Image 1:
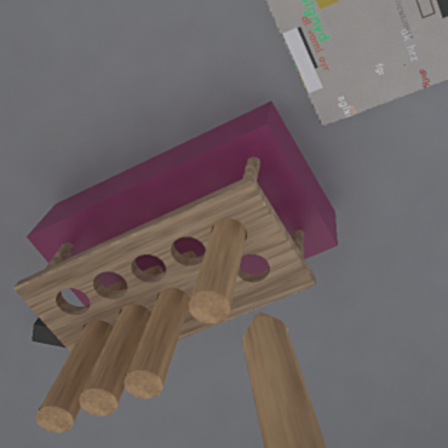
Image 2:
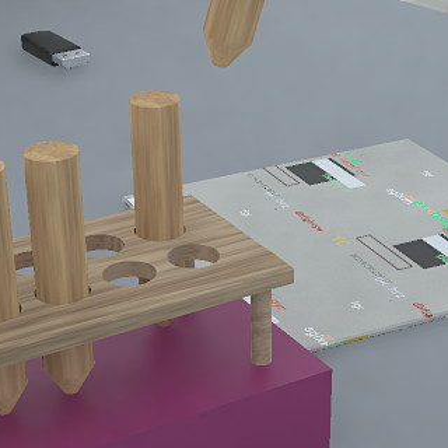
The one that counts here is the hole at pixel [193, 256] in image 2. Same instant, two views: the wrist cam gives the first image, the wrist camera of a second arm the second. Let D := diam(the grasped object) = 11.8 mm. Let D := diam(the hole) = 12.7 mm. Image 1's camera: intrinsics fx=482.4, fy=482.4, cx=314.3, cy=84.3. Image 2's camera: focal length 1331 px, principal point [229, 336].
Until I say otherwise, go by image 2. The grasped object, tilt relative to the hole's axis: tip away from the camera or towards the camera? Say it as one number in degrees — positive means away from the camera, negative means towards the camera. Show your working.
If it were straight, the grasped object would be seen about 72° from end-on
It's seen about 77° from end-on
Its rear end leans 77 - 72 = 5° away from the camera, so its tip points towards the camera
Answer: -5
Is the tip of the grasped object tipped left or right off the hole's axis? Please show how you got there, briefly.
Tip at [219, 65]
10 mm back along its center line: [231, 23]
If it were straight, that would be at [218, 22]
The difference has a component of 12.7 px right
At about 4.37 px/mm, that's 12.7 / 4.37 = 2.9 mm
Its rear end leans asin(2.9 / 10) = 17° that way, so its tip points left
Answer: Left
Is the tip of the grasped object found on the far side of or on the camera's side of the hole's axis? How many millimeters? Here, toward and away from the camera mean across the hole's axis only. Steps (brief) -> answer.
Image 2: tip at [219, 65], hole at [193, 256]
Image 1: tip at [260, 318], hole at [252, 268]
Let g be the gap along the axis, d the offset away from image 2's camera, and s the offset to the right in image 2
s ≈ 7.0 mm
In image 2 it looks 44.1 mm out along the axis: 0.89 g + 0.45 d - 0.01 s = 44.1
In image 1 it looks 12.1 mm out along the axis: 0.66 g - 0.75 d - 0.11 s = 12.1
Solving: g = 40.4 mm, d = 18.3 mm
Answer: 18.3 mm to the far side
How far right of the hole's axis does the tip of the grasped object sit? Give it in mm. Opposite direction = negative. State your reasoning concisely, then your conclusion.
Tip at [219, 65], hole at [193, 256]
Gap along the axis ≈ 40.3 mm
Pushed straight in, it lands at [221, 222]
Its miss has a component of 29.0 px right
Scale that way ≈ 4.14 px/mm
Offset = 29.0 / 4.14 = 7.0 mm
Answer: 7.0
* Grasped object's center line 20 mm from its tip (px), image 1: [276, 378]
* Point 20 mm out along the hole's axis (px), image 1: [244, 311]
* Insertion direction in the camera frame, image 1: [0.00, -0.34, 0.94]
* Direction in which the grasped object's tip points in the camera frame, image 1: [-0.29, -0.26, 0.92]
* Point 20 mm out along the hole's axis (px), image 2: [191, 177]
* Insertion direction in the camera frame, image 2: [0.01, 0.87, 0.50]
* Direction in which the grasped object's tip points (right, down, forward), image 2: [-0.28, 0.87, 0.41]
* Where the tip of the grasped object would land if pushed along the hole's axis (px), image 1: [272, 226]
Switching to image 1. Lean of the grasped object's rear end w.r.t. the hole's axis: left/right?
Right
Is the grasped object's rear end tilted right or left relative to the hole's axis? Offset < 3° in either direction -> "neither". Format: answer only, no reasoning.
Right
